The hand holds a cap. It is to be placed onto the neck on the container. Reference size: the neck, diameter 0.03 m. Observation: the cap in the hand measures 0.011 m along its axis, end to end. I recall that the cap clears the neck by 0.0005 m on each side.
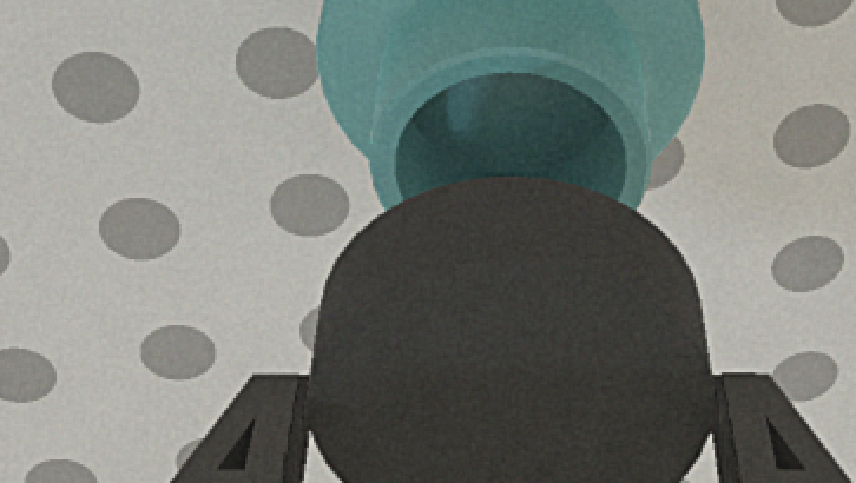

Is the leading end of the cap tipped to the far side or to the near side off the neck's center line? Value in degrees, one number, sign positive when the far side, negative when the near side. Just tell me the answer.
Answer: 0
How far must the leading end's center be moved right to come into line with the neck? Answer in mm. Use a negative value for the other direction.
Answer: 0.0
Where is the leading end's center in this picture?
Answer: (510, 325)
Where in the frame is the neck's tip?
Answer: (510, 168)
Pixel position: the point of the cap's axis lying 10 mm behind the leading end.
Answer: (510, 404)
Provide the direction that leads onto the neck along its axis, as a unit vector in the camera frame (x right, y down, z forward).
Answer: [0.00, -0.60, 0.80]
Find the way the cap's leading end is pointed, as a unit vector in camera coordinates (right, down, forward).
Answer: [0.00, -0.60, 0.80]
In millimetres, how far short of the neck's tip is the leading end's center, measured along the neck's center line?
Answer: 23.8 mm
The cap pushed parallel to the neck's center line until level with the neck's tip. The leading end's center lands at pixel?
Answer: (510, 168)
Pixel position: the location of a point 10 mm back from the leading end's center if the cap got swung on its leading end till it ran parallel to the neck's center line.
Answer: (510, 404)
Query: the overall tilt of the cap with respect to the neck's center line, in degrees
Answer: 0°
